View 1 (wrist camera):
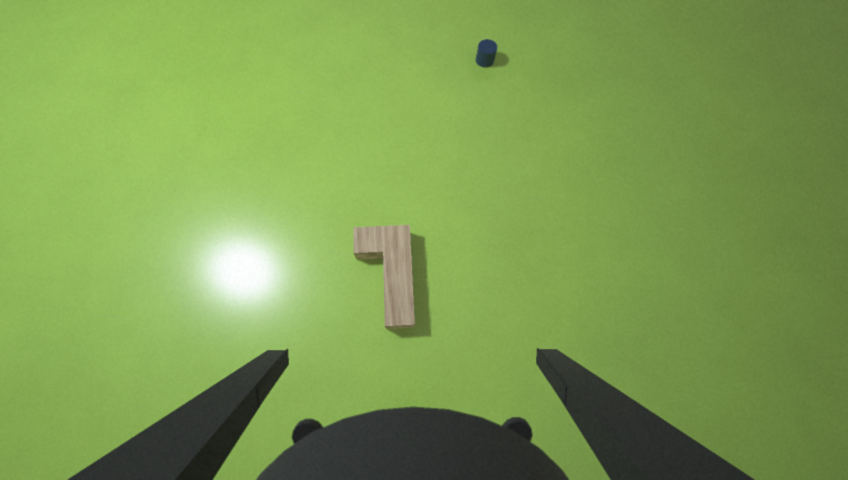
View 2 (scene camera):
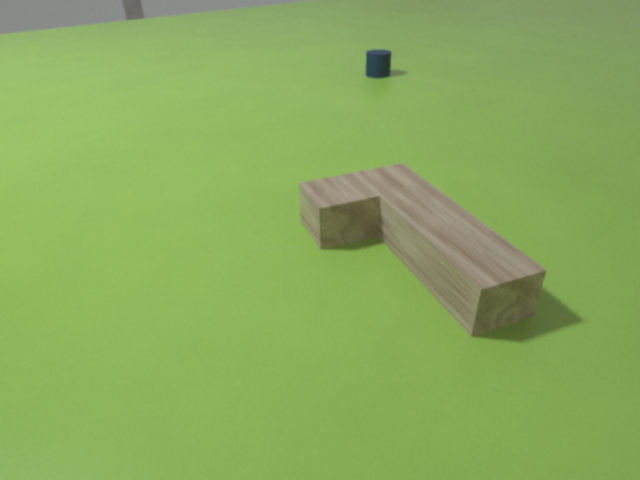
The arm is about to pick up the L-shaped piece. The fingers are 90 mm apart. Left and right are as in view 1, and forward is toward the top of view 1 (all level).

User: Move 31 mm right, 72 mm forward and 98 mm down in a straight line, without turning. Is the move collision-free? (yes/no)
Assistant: yes
